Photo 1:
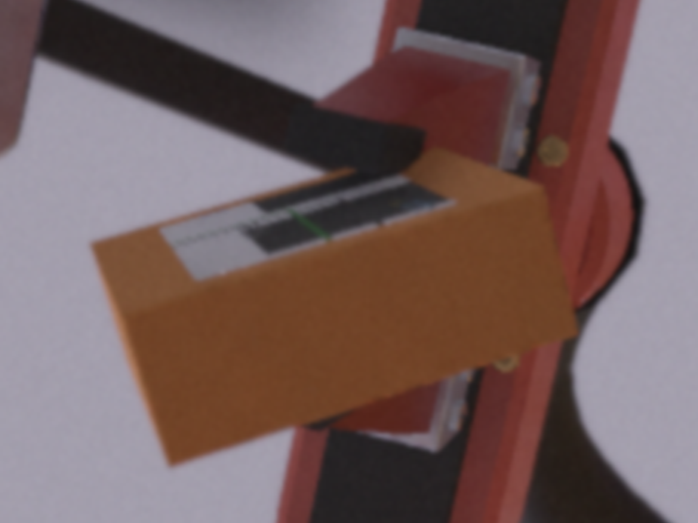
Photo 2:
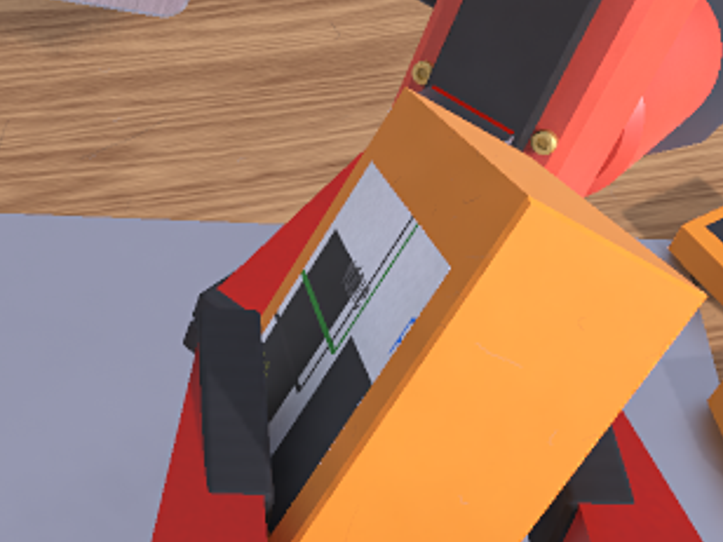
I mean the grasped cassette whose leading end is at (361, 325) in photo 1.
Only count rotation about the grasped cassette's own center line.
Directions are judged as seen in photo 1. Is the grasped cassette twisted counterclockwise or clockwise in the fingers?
counterclockwise

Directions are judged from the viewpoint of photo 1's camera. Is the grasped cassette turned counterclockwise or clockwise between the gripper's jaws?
counterclockwise

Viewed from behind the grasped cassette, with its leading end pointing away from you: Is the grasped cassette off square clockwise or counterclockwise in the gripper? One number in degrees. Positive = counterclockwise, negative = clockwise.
-27

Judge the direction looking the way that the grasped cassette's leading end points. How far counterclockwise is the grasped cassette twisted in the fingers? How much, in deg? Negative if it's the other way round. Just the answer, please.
-27
